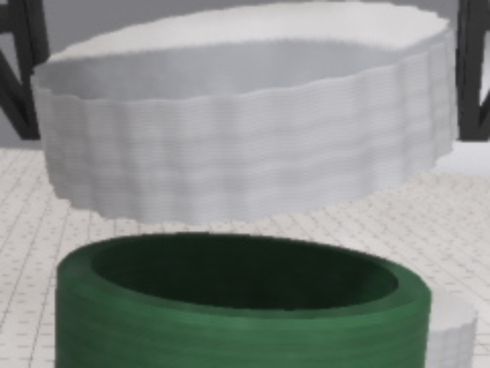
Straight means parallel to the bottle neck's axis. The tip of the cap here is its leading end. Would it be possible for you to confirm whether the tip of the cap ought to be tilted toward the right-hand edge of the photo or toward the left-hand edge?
It ought to be tilted toward the left-hand edge.

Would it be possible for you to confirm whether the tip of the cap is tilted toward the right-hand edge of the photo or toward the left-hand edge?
It is tilted toward the right-hand edge.

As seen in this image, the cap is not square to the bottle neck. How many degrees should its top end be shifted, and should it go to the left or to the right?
11 degrees, to the right

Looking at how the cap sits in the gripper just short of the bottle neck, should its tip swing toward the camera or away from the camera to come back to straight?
Its tip should swing 12° toward the camera.

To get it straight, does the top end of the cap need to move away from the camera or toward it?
Away

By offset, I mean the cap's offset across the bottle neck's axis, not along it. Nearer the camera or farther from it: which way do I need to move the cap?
Nearer the camera.

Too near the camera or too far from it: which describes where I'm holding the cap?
Too far from it.

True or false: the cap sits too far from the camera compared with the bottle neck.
True
